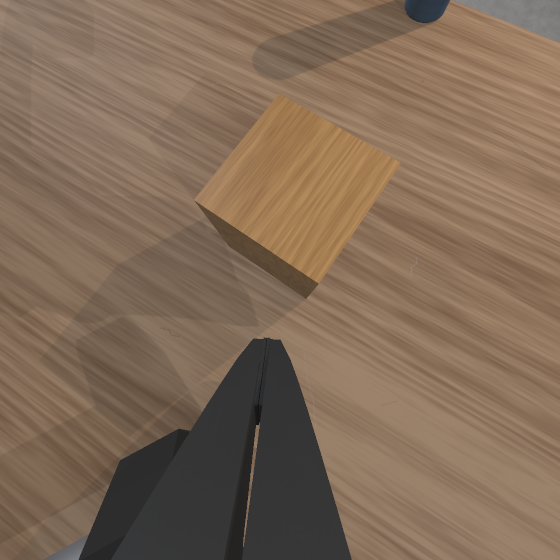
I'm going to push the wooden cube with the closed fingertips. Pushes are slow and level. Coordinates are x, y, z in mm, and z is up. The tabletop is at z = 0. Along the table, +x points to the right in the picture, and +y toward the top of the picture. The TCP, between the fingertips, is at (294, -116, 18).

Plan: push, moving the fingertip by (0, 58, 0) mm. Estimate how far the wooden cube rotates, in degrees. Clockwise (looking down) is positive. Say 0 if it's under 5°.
11
